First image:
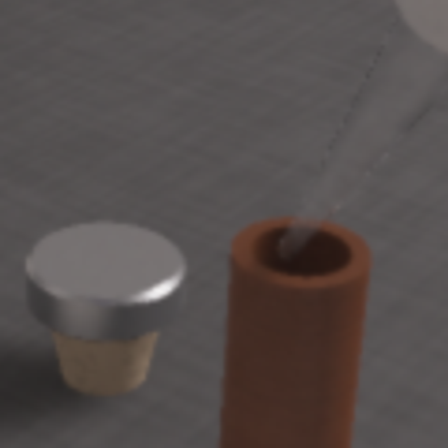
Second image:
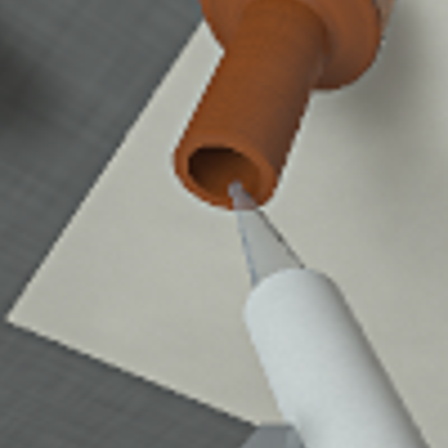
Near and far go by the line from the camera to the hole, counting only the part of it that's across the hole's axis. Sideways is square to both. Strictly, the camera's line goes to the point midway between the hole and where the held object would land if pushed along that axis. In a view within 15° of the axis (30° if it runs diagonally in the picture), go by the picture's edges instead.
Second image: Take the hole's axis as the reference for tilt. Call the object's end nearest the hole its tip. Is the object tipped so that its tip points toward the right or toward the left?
Its tip points toward the left.
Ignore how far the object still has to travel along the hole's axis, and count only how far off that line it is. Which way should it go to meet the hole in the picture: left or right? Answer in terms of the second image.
Left
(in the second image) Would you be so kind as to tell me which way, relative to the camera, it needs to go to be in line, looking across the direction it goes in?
Toward the camera
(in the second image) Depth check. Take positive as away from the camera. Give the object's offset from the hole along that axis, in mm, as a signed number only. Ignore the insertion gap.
+1.4
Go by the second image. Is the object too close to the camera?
No.
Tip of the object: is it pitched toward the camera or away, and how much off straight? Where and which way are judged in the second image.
Away, 26.2°
